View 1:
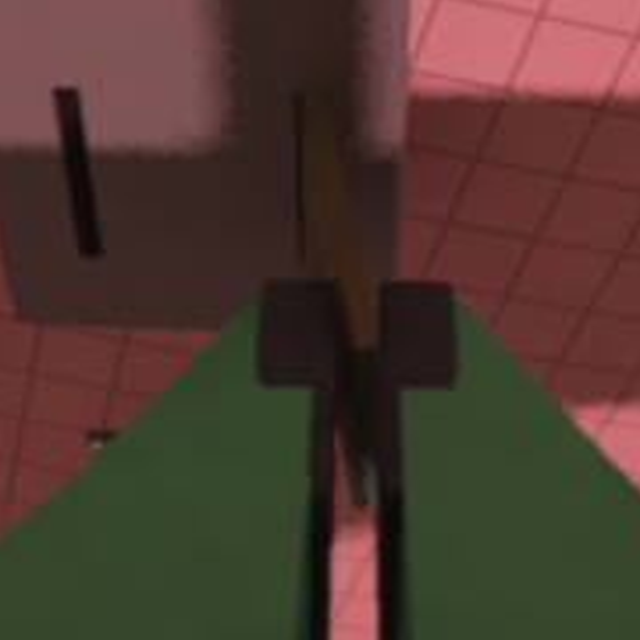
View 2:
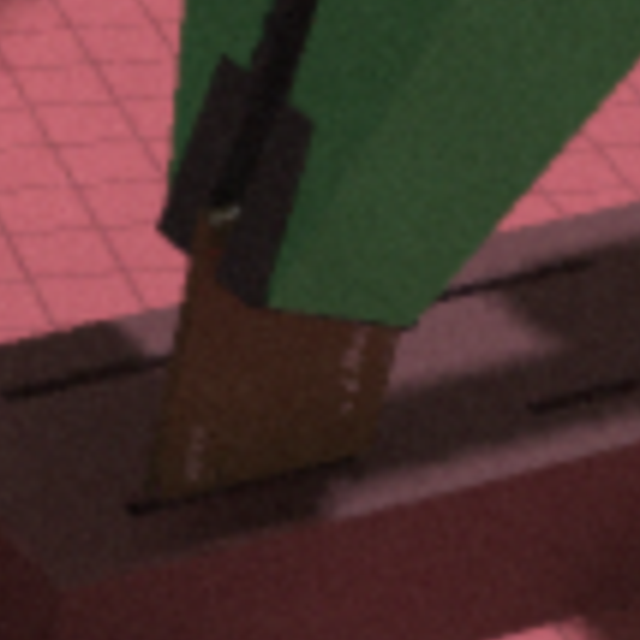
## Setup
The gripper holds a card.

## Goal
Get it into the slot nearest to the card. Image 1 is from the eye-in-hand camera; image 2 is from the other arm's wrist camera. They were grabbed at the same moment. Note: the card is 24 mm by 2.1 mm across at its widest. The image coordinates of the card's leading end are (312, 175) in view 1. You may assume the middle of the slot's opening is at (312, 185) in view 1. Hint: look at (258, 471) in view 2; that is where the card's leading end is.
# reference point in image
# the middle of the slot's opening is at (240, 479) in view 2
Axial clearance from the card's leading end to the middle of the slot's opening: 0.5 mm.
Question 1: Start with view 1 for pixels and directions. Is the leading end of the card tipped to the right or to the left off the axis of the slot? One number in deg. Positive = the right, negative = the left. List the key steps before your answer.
Leading end at (312, 175)
30 mm back along its center line: (362, 414)
If it were straight, that would be at (302, 421)
The difference has a component of 60.1 px to the right
At about 11.6 px/mm, that's 60.1 / 11.6 = 5.2 mm
Its back end leans asin(5.2 / 30) = 10° that way, so its leading end points to the left
=> -10
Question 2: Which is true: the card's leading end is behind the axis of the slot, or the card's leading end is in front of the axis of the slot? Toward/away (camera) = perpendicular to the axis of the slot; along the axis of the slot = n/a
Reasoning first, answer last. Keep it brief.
View 1: leading end at (312, 175), slot at (312, 185)
View 2: leading end at (258, 471), slot at (240, 479)
Let g be the gap along the axis, d the offset away from view 1's camera, and s the offset to the right in view 1
s ≈ 0.0 mm
In view 1 it looks -1.0 mm out along the axis: 0.72 g + 0.7 d = -1.0
In view 2 it looks 0.9 mm out along the axis: 0.86 g - 0.26 d - 0.44 s = 0.9
Solving: g = 0.5 mm, d = -1.9 mm
=> In front
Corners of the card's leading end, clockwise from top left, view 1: (300, 86), (322, 83), (323, 256), (304, 258)
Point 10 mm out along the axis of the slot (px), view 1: (309, 260)
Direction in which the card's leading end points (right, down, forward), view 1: [-0.18, -0.60, 0.78]
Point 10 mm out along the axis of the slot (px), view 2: (247, 387)
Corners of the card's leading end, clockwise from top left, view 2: (143, 490), (358, 439), (370, 452), (153, 503)
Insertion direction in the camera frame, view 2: [-0.06, 0.82, 0.57]
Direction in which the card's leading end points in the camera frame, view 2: [-0.17, 0.72, 0.68]
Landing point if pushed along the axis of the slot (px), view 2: (257, 475)
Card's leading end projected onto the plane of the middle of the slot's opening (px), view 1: (312, 172)
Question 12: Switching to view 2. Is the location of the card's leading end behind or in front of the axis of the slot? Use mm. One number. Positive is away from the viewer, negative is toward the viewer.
+1.0
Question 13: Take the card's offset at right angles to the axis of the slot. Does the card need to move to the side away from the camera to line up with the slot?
No
